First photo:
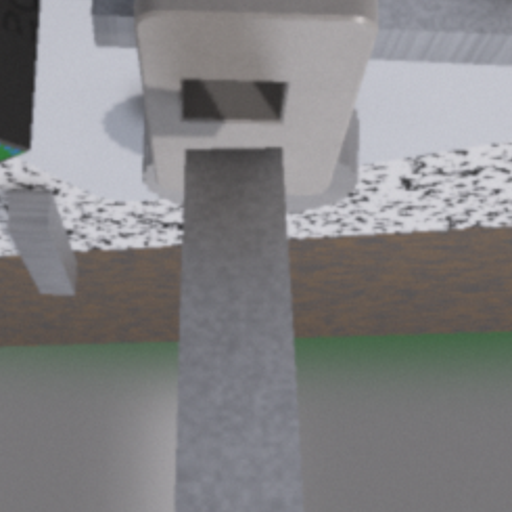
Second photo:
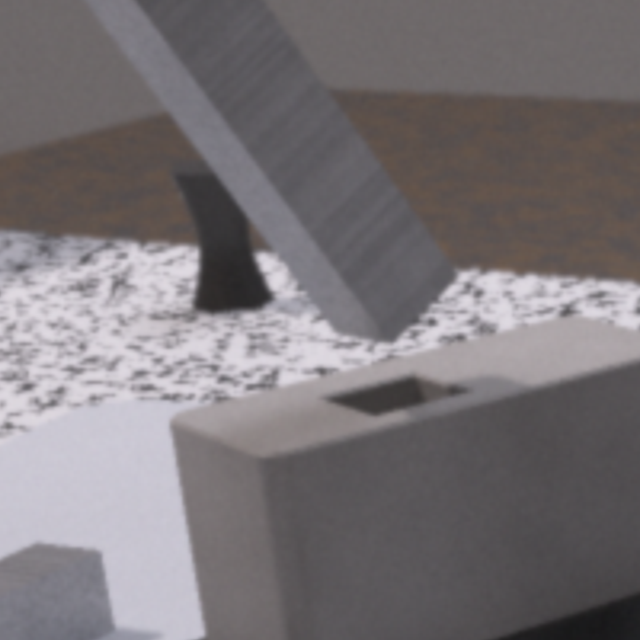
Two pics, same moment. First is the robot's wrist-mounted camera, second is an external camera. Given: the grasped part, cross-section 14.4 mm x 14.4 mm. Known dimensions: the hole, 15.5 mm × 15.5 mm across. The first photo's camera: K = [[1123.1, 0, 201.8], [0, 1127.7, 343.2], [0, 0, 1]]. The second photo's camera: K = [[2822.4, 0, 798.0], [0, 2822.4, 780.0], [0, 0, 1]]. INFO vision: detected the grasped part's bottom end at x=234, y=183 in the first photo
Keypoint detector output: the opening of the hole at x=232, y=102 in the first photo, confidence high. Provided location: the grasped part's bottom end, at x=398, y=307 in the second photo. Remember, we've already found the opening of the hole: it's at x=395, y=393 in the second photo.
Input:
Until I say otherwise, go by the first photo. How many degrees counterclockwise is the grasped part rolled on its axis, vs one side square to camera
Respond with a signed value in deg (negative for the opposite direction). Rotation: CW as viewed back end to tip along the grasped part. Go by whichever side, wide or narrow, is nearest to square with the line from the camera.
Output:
0
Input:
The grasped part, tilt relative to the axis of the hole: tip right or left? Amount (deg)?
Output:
Left, 2°
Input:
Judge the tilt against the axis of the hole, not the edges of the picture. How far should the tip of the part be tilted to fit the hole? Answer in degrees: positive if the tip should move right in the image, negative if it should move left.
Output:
+2°
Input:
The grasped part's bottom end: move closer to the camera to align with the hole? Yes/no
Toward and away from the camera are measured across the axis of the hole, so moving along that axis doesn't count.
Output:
Yes
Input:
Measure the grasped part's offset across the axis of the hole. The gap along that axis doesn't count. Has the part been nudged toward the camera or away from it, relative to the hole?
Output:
Away from it
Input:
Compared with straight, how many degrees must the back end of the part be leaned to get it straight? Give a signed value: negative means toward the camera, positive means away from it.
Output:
+30°
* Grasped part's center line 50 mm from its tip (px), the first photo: x=237, y=455
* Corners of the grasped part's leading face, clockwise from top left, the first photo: x=184, y=147, x=282, y=145, x=280, y=217, x=188, y=219
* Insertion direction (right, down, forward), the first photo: [0.03, -0.98, 0.19]
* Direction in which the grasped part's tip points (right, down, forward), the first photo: [0.01, -0.76, 0.65]
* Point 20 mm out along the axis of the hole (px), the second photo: x=376, y=253
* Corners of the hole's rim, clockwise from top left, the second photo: x=320, y=397, x=414, y=373, x=471, y=390, x=375, y=415
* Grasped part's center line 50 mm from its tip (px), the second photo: x=186, y=15
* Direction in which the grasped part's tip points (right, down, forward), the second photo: [0.47, 0.66, 0.59]
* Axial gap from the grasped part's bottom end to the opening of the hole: 11.8 mm
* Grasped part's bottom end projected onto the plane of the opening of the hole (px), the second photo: x=409, y=388
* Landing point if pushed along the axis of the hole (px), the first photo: x=236, y=110
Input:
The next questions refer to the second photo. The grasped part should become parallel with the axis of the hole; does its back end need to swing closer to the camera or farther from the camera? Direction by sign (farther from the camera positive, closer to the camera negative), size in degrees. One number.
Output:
14
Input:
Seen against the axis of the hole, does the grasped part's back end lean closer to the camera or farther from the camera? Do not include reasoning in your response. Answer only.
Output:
Closer
